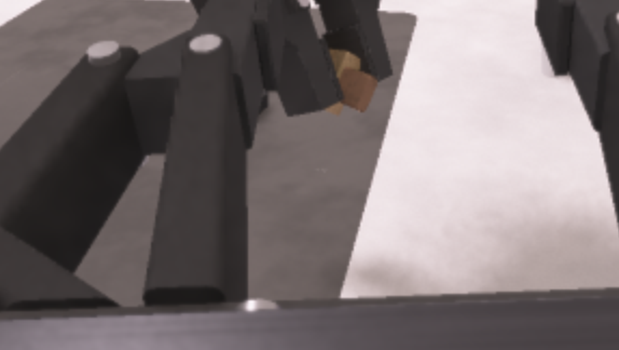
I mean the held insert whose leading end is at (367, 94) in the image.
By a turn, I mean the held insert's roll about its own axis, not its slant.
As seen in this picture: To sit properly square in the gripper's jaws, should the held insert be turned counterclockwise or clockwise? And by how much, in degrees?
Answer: Counterclockwise, 32°
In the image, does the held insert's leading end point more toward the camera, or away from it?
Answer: Toward
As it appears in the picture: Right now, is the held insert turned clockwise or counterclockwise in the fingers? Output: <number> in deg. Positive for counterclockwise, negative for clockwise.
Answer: -32
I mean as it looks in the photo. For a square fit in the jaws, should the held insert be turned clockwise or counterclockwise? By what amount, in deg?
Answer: Counterclockwise, 32°
